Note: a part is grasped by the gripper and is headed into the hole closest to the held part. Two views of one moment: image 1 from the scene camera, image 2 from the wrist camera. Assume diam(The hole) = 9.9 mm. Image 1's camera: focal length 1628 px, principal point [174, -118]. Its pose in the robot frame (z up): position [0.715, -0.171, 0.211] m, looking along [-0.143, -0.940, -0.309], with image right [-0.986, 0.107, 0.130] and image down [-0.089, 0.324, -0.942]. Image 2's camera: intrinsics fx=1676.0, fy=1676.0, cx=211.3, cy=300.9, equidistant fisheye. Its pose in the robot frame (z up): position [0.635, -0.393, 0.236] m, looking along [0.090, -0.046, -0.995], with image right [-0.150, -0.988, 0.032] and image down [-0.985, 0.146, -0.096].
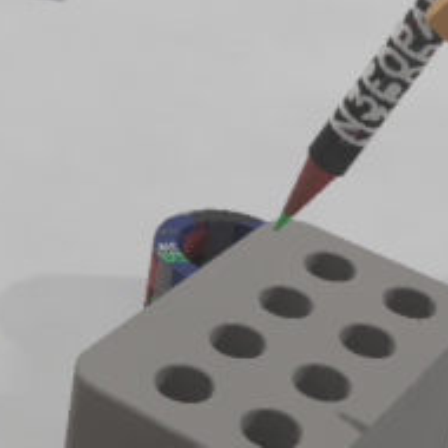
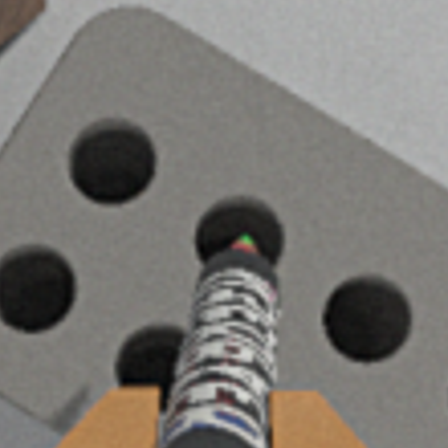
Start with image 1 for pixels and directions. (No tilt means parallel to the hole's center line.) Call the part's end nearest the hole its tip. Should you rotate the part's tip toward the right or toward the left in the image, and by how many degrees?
Toward the right, 23°
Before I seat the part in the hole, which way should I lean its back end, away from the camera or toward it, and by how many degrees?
Away from the camera, by 3 degrees.
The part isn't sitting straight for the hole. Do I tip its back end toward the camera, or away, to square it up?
Away
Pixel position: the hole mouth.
[237, 340]
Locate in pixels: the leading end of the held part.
[275, 229]
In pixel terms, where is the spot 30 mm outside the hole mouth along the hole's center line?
[263, 184]
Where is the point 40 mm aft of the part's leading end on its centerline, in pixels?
[408, 49]
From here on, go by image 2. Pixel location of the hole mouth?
[238, 239]
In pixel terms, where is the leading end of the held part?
[245, 241]
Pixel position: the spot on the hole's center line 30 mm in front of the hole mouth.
[254, 196]
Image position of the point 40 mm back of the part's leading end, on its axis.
[224, 384]
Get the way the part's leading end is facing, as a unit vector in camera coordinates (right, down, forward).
[0.06, -0.30, 0.95]
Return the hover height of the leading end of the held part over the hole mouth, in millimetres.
22.3 mm
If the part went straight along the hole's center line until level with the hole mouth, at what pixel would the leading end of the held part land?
[234, 267]
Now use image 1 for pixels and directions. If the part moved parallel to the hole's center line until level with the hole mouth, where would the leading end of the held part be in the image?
[256, 344]
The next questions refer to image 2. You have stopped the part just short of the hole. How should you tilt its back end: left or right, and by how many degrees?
Right, 5°
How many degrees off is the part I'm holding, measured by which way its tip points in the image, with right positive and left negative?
5°
